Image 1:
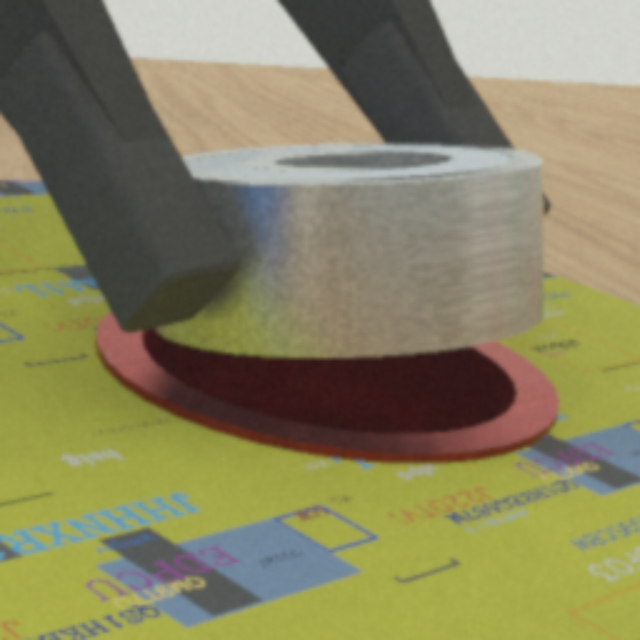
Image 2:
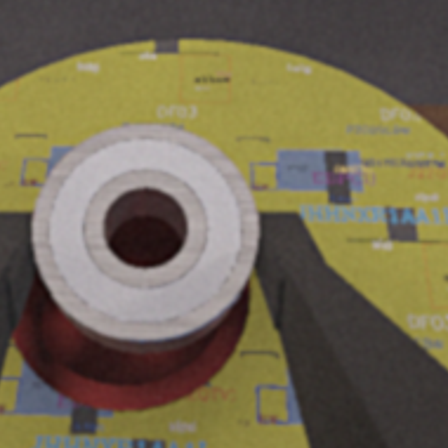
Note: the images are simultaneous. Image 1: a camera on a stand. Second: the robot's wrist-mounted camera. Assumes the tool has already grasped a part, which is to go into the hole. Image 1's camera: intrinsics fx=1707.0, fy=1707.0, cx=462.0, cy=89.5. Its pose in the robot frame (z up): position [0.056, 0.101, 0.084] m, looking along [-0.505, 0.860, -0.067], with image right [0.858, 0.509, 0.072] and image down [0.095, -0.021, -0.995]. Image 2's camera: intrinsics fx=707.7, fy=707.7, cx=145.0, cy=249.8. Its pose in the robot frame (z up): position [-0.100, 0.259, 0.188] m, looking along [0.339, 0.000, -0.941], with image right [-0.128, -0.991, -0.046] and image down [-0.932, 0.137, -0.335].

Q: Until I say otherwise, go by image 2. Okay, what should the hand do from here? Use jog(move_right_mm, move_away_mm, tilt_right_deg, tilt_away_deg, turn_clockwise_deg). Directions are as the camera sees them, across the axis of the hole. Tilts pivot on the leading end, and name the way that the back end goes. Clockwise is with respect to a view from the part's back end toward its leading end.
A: jog(-4.8, -4.7, -1, 13, 0)

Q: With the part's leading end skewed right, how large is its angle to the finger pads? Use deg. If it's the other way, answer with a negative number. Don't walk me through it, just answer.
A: 0
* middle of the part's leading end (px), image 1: x=350, y=316
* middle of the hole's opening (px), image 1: x=331, y=359
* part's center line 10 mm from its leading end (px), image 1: x=349, y=227
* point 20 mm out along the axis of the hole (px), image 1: x=360, y=194
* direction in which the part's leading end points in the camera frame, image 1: [0.01, 1.00, 0.06]
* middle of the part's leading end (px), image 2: x=145, y=251
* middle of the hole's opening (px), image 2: x=127, y=288
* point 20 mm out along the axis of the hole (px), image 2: x=121, y=246
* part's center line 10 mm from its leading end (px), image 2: x=145, y=238
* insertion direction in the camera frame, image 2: [0.04, 0.46, 0.88]
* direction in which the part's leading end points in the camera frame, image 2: [0.00, 0.27, 0.96]
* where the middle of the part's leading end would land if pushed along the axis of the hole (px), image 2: x=146, y=267
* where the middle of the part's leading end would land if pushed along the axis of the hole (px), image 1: x=339, y=380

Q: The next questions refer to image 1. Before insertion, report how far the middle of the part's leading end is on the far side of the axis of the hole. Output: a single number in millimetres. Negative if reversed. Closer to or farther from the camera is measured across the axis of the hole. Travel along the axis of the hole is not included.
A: -7

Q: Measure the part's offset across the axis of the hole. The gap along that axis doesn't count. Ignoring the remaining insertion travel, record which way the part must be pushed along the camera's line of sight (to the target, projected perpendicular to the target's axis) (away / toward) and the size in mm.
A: Away, 7 mm

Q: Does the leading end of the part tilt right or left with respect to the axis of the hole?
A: right

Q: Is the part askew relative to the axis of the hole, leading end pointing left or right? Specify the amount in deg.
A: right, 11 degrees

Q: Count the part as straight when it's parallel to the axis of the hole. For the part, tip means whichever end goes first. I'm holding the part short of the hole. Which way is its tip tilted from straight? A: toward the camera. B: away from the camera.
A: A

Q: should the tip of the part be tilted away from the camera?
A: yes
